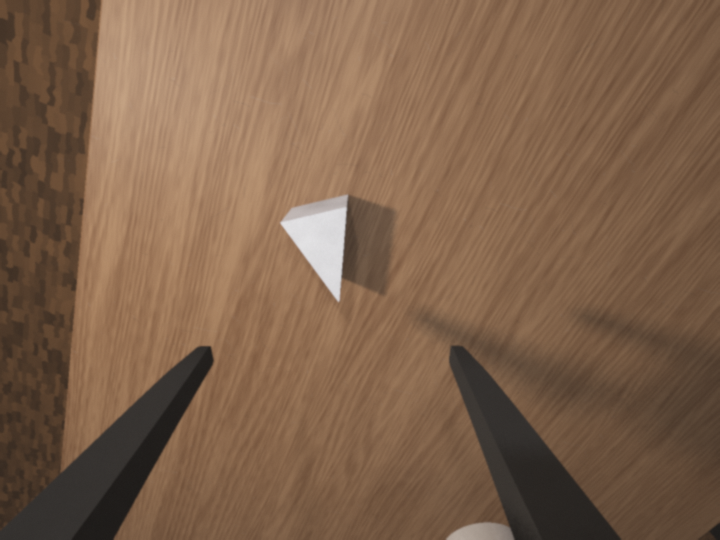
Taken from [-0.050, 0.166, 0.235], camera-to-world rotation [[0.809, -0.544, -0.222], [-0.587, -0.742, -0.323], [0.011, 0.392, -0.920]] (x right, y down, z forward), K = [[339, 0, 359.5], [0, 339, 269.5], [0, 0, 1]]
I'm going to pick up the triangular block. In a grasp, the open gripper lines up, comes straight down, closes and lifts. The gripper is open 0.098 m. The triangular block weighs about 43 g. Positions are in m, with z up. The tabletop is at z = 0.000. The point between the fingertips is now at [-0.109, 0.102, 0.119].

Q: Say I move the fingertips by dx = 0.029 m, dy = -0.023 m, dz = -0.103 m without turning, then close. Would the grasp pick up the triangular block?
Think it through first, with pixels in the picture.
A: Open fingertips: [324, 264] and [464, 264]
Their height above the table: 0.016 m
Way in: a finger hits the triangular block at [316, 272].
Answer: No
